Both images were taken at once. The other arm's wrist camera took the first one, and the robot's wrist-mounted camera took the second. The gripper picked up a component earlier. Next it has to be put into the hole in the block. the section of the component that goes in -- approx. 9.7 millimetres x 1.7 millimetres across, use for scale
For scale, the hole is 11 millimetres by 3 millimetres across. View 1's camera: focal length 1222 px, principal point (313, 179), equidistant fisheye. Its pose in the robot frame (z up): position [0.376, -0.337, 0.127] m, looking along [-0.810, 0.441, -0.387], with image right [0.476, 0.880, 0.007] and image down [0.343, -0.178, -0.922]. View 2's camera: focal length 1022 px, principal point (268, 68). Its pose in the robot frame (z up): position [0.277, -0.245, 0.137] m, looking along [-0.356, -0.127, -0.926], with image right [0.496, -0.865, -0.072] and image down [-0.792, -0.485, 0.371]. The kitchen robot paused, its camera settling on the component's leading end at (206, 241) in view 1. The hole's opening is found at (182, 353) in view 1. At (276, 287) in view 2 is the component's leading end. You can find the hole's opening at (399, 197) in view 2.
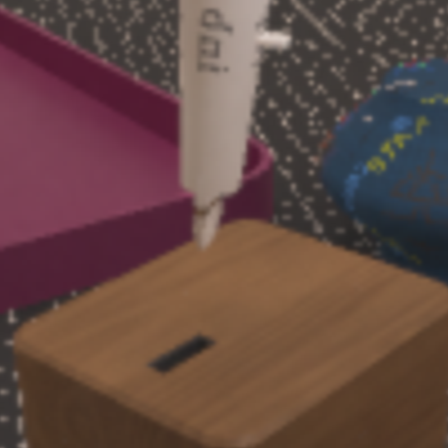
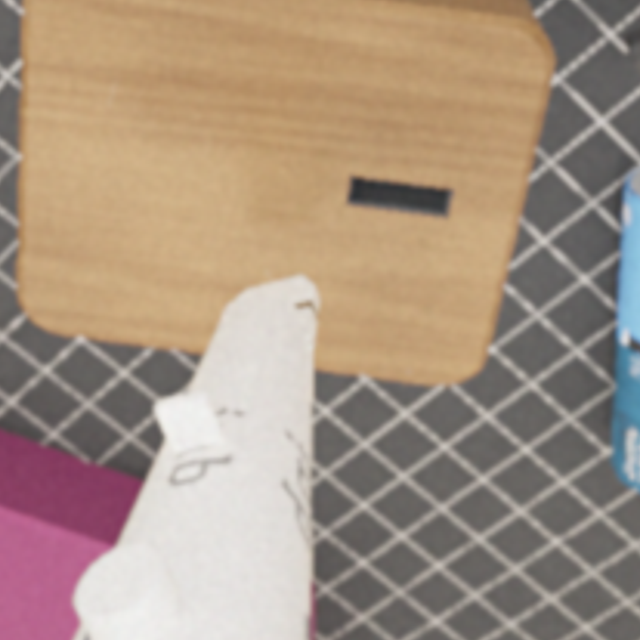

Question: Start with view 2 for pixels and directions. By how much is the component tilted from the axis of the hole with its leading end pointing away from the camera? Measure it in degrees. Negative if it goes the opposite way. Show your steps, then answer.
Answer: If it were straight, the component would be seen about 34° from end-on
It's seen about 30° from end-on
Its back end leans 34 - 30 = 4° nearer to the camera, so its leading end points further from the camera
Answer: +4

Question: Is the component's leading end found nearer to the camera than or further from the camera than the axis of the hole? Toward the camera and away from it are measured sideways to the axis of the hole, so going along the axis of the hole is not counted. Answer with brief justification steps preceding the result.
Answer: View 2: leading end at (276, 287), hole at (399, 197)
View 1: leading end at (206, 241), hole at (182, 353)
Let g be the gap along the axis, d the offset away from view 2's camera, and s the offset to the right in view 2
s ≈ -13.4 mm
In view 2 it looks 8.4 mm out along the axis: 0.49 g + 0.87 d + 0.1 s = 8.4
In view 1 it looks 17.0 mm out along the axis: 0.86 g + 0.31 d - 0.4 s = 17.0
Solving: g = 11.9 mm, d = 4.5 mm
Answer: Further

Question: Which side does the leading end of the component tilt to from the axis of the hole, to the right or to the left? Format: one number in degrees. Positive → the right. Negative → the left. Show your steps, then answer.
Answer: Leading end at (276, 287)
30 mm back along its center line: (233, 478)
If it were straight, that would be at (250, 504)
The difference has a component of 17.2 px to the left
At about 12.7 px/mm, that's 17.2 / 12.7 = 1.4 mm
Its back end leans asin(1.4 / 30) = 3° that way, so its leading end points to the right
Answer: +3

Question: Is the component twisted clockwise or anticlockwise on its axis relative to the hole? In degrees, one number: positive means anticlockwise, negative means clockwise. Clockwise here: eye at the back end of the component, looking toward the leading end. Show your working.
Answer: Across its leading end, its midline runs from (248, 294) to (303, 280)
Matched to the hole, that would run from (247, 282) to (304, 292)
So it's rolled about 26° anticlockwise
Answer: +26

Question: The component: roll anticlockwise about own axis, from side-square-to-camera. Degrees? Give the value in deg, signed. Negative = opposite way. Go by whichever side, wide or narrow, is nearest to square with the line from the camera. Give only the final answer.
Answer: +31
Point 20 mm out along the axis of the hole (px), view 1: (176, 231)
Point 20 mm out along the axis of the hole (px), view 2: (409, 298)
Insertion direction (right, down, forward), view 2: [0.07, -0.37, 0.93]
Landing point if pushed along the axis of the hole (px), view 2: (282, 229)
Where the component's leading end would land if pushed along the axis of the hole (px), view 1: (208, 308)
